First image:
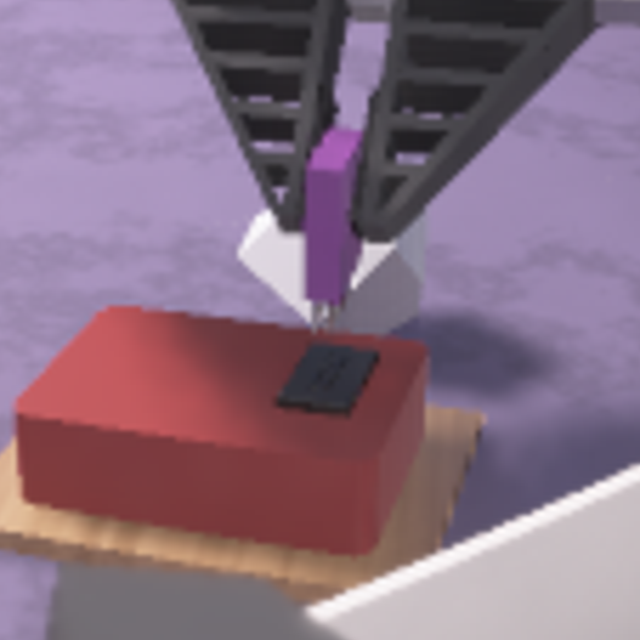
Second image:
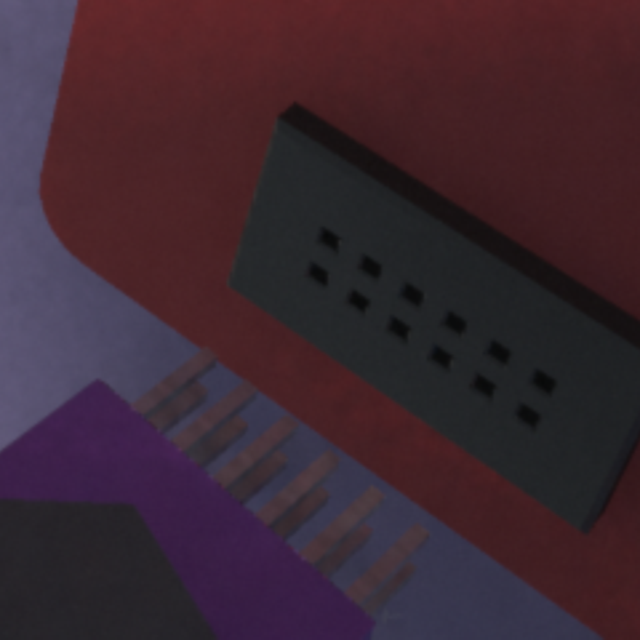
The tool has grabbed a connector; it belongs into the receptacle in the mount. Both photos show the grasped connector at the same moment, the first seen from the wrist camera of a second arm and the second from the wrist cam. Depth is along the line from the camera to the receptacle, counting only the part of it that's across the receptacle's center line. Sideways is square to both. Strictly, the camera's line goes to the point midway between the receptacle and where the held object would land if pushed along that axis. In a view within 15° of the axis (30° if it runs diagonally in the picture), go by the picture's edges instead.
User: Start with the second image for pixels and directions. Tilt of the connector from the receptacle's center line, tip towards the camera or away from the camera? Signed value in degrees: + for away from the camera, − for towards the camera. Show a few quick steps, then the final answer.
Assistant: Tip at (306, 458)
10 mm back along its center line: (161, 586)
If it were straight, that would be at (181, 595)
The difference has a component of 8.9 px away from the camera
At about 13.45 px/mm, that's 8.9 / 13.45 = 0.7 mm
Its rear end leans asin(0.7 / 10) = 4° that way, so its tip points towards the camera
Final answer: -4
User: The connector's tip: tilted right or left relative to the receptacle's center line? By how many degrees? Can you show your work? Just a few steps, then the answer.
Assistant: Tip at (306, 458)
10 mm back along its center line: (161, 586)
If it were straight, that would be at (181, 595)
The difference has a component of 20.9 px left
At about 24.3 px/mm, that's 20.9 / 24.3 = 0.9 mm
Its rear end leans asin(0.9 / 10) = 5° that way, so its tip points right
Final answer: 5° right
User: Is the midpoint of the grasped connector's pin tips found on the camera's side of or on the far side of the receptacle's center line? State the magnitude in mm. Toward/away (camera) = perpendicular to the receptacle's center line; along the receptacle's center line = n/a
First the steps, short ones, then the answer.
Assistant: The second image: tip at (306, 458), receptacle at (426, 327)
The first image: tip at (331, 311), receptacle at (329, 372)
Let g be the gap along the axis, d the offset away from the second image's camera, and s the offset to the right in the second image
s ≈ 0.0 mm
In the second image it looks 8.2 mm out along the axis: 0.72 g + 0.69 d = 8.2
In the first image it looks 10.1 mm out along the axis: 0.9 g - 0.21 d + 0.39 s = 10.1
Solving: g = 11.3 mm, d = 0.1 mm
Final answer: 0.1 mm to the far side
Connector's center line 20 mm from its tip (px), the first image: (335, 204)
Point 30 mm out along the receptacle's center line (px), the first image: (332, 206)
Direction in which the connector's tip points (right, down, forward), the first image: [0.00, 0.88, 0.48]
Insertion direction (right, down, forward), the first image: [0.01, 0.92, 0.39]
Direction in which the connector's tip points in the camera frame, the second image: [0.67, -0.33, 0.66]
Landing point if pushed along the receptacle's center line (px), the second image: (425, 329)
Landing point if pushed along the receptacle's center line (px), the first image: (329, 372)
